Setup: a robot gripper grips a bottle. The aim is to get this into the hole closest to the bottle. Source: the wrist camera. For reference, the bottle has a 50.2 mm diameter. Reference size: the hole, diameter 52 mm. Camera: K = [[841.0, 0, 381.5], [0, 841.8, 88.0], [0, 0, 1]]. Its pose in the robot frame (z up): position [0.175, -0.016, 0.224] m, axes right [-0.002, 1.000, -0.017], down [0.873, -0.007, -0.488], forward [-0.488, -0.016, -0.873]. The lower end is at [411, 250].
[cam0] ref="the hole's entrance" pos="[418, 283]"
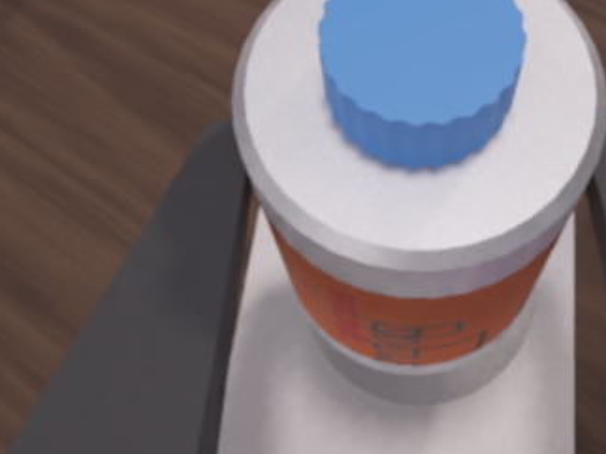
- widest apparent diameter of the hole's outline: 232 px
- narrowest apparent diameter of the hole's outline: 226 px
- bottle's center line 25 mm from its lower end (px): [413, 206]
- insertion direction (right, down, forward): [0.02, 0.49, 0.87]
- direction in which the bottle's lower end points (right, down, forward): [0.02, 0.48, 0.88]
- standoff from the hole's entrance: 19 mm
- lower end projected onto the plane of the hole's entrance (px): [410, 276]
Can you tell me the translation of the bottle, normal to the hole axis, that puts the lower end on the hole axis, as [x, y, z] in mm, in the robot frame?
[1.6, 1.8, 0.0]
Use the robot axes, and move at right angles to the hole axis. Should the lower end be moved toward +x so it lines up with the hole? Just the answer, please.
yes
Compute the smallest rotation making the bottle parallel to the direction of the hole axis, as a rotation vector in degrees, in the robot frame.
[0, 0, 0]
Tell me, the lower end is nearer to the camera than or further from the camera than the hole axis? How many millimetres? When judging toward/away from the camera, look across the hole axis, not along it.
1 mm further
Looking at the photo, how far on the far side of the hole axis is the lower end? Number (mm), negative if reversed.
1
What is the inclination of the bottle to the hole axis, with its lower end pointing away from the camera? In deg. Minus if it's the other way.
0.4
